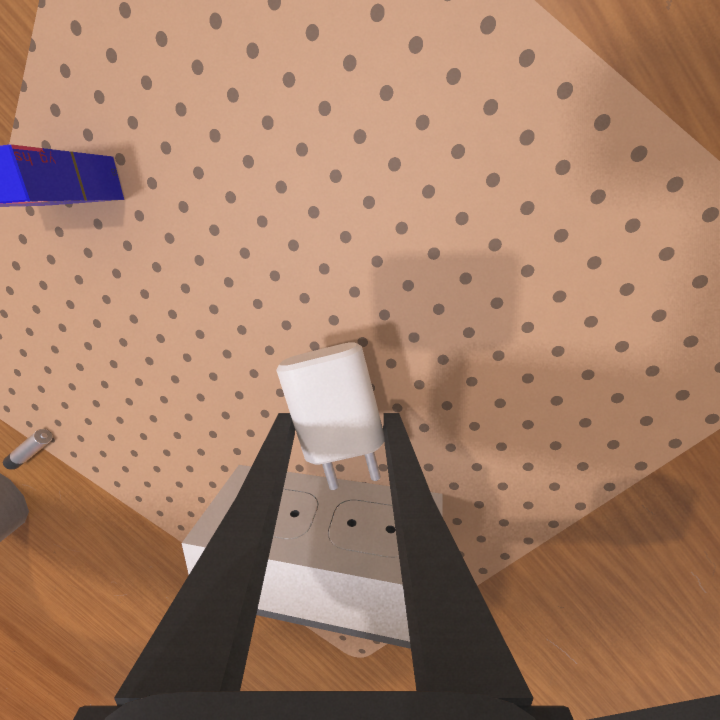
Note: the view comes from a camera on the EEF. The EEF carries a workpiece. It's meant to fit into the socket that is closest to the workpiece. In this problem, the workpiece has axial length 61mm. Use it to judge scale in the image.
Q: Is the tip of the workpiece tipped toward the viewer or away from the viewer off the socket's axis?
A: Toward

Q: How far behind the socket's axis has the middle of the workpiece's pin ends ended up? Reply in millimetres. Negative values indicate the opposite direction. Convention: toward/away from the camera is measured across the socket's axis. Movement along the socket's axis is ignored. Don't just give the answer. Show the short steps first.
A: Tip at [355, 483], socket at [370, 526]
Gap along the axis ≈ 30.7 mm
Pushed straight in, it lands at [354, 534]
Its miss has a component of 9.4 px toward the viewer
Scale that way ≈ 1.67 px/mm
Offset = 9.4 / 1.67 = 5.6 mm
Answer: -5.6

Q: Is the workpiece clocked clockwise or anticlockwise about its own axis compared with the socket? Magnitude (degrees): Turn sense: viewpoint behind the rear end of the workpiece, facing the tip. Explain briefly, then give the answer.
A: Across its tip, its midline runs from [330, 488] to [380, 477]
Matched to the socket, that would run from [330, 485] to [380, 480]
So it's rolled about 12° anticlockwise
Answer: Anticlockwise, 12°

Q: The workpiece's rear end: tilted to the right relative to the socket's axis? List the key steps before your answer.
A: Tip at [355, 483]
50 mm back along its center line: [325, 378]
If it were straight, that would be at [356, 381]
The difference has a component of 32.2 px to the left
At about 2.49 px/mm, that's 32.2 / 2.49 = 12.9 mm
Its rear end leans asin(12.9 / 50) = 15° that way, so its tip points to the right
Answer: No

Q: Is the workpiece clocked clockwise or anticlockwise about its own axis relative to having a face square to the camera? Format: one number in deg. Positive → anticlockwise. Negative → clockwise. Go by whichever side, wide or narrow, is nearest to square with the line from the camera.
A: -9

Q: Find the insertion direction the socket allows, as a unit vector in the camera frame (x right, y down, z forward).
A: [0.00, 0.92, 0.39]
